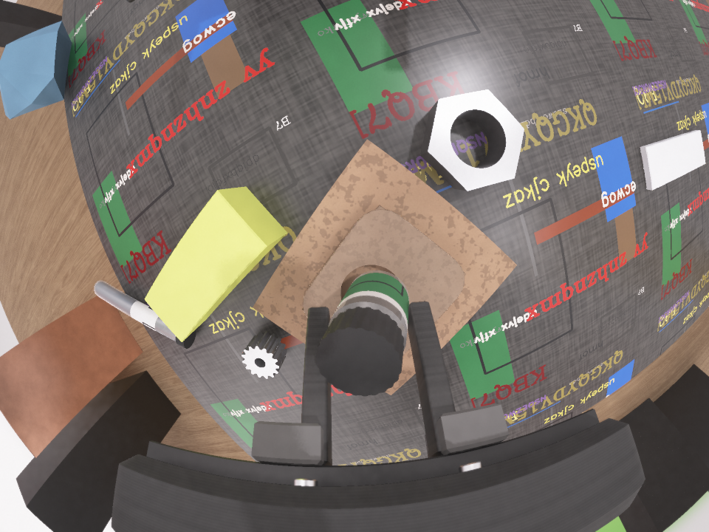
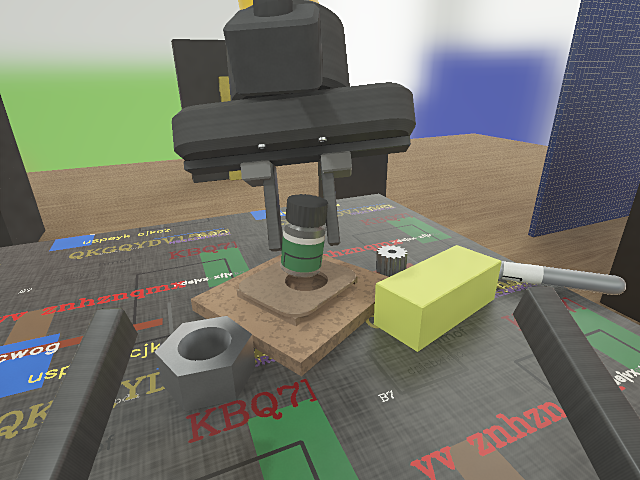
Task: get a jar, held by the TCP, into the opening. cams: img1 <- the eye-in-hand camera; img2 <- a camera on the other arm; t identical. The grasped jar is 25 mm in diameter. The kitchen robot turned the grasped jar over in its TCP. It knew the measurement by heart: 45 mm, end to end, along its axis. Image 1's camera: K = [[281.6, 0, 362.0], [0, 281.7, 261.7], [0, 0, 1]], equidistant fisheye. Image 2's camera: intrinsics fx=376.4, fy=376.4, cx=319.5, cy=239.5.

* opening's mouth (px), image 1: [371, 294]
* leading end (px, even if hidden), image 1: [378, 297]
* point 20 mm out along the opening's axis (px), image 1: [370, 315]
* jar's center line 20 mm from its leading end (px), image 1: [371, 321]
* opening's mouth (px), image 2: [306, 279]
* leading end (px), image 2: [300, 269]
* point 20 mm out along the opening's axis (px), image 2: [305, 251]
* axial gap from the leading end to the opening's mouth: 8.6 mm
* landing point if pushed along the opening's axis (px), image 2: [301, 281]
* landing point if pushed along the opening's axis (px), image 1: [378, 289]
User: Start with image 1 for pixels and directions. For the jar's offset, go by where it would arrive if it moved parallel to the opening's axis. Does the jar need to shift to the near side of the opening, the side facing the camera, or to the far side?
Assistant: far
